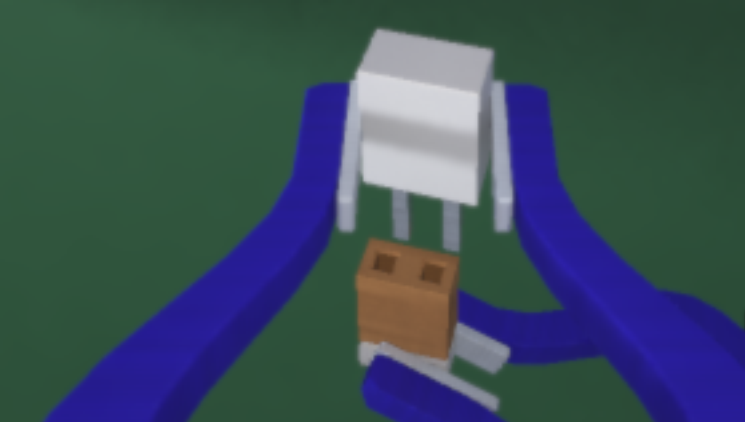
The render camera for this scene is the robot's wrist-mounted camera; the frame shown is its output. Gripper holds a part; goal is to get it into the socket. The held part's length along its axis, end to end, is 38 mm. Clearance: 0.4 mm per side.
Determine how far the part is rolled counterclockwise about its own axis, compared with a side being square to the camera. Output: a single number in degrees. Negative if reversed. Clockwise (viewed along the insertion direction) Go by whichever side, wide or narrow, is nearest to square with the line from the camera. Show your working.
Across its leading end, its midline runs from [396, 230] to [460, 245]
Square to the camera, that would run from [394, 239] to [461, 237]
So it's rolled about 16° clockwise
So: -16
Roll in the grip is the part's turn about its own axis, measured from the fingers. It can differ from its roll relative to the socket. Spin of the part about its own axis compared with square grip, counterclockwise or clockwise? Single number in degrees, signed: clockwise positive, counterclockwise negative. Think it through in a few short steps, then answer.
Across its leading end, its midline runs from [396, 230] to [460, 245]
Square in the fingers, that would run from [394, 238] to [461, 237]
So it's rolled about 15° clockwise
So: +15
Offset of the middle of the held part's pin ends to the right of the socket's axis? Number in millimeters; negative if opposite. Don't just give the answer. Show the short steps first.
Leading end at [428, 238], socket at [408, 265]
Gap along the axis ≈ 10.4 mm
Pushed straight in, it lands at [427, 282]
Its miss has a component of 19.2 px right
Scale that way ≈ 6.19 px/mm
Offset = 19.2 / 6.19 = 3.1 mm
So: +3.1
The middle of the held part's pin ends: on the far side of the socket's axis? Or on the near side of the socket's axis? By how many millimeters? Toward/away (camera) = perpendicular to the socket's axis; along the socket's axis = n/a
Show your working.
Leading end at [428, 238], socket at [408, 265]
Gap along the axis ≈ 10.4 mm
Pushed straight in, it lands at [427, 282]
Its miss has a component of 17.1 px to the near side
Scale that way ≈ 5.38 px/mm
Offset = 17.1 / 5.38 = 3.2 mm
So: 3.2 mm to the near side
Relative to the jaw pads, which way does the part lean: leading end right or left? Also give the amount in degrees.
1 degree right
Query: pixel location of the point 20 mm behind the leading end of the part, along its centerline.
[427, 149]
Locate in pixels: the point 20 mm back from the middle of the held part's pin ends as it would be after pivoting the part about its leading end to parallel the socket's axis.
[429, 143]
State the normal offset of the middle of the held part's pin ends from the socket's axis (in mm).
4.5
